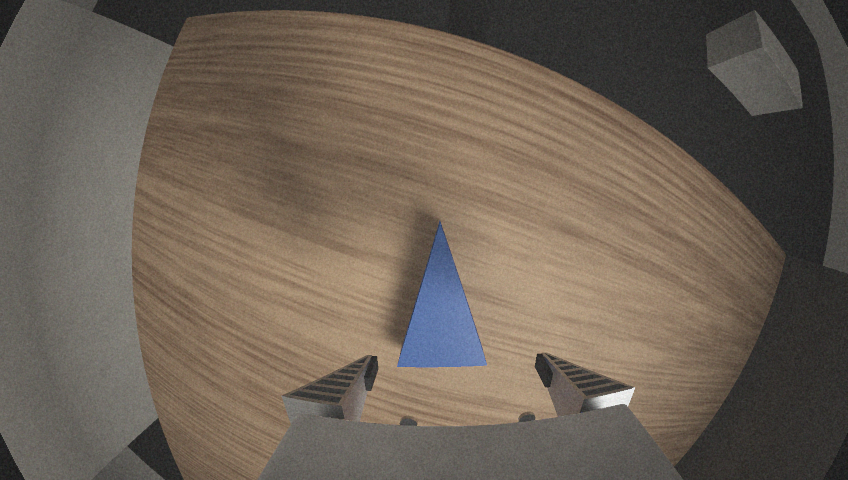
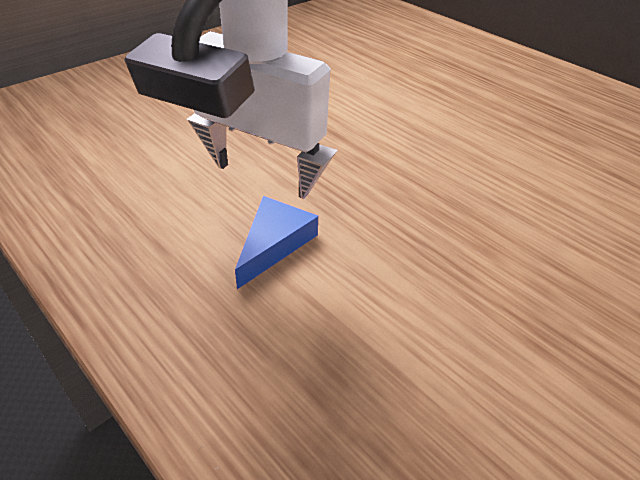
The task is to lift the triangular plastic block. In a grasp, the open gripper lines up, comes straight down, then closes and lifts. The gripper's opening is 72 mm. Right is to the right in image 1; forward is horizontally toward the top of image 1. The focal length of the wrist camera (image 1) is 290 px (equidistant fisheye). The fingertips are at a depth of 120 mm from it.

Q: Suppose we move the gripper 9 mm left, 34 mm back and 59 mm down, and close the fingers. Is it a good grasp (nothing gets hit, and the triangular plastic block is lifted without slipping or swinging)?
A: Yes
